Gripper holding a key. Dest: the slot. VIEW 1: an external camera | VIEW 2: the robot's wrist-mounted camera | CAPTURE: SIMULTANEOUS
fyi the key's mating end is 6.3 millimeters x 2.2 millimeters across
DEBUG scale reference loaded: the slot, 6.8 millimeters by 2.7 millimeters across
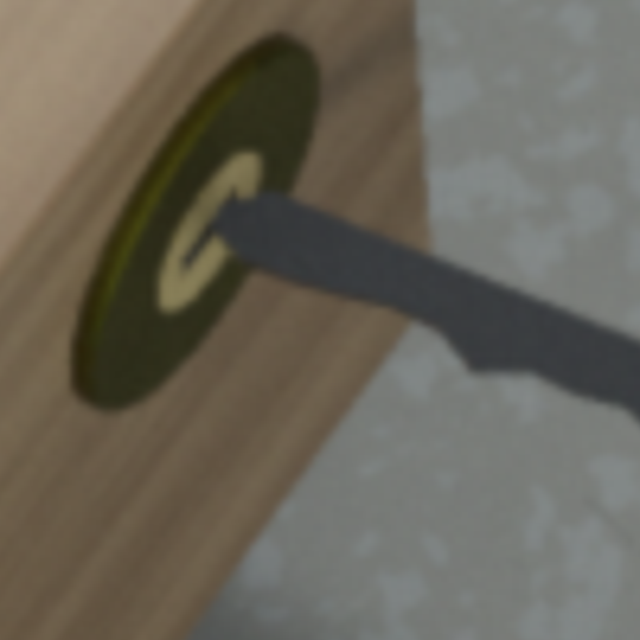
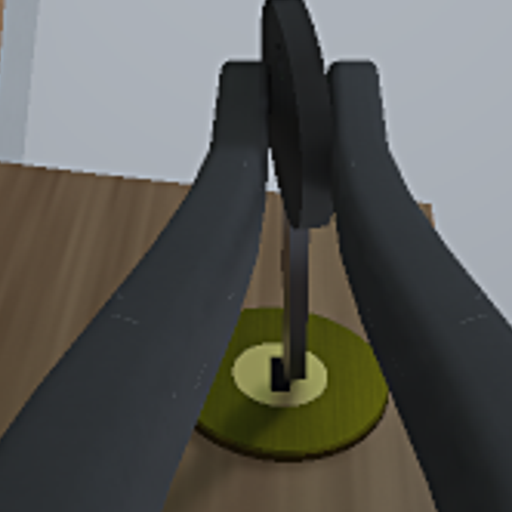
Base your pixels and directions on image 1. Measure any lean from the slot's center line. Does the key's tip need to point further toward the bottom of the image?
No
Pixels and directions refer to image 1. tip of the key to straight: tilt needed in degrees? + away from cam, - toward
+9°
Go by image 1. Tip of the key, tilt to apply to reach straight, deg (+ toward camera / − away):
-9°
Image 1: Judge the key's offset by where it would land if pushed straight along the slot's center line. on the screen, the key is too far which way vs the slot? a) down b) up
b
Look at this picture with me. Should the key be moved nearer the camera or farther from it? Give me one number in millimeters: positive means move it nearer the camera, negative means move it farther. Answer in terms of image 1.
-1.4 mm
